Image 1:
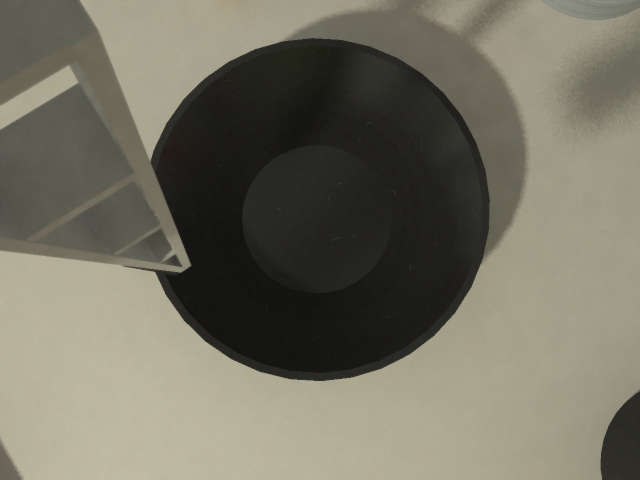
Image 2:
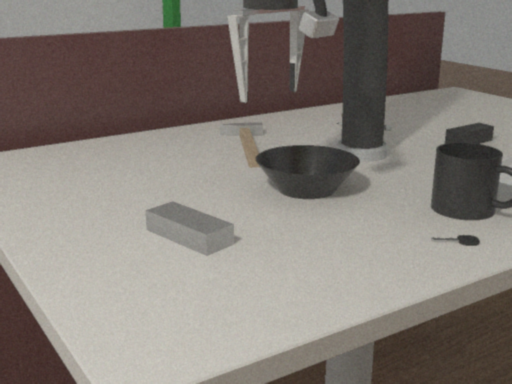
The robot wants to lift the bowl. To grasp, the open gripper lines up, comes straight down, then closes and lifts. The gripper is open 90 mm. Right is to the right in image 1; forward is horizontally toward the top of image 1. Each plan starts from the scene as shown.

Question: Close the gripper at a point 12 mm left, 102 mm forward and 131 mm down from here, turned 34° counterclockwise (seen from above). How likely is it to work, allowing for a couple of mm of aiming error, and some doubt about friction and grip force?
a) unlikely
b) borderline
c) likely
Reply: a

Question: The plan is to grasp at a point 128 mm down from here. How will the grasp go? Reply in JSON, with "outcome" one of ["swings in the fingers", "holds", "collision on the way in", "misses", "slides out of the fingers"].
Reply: {"outcome": "swings in the fingers"}

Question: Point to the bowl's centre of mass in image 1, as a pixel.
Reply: (316, 213)
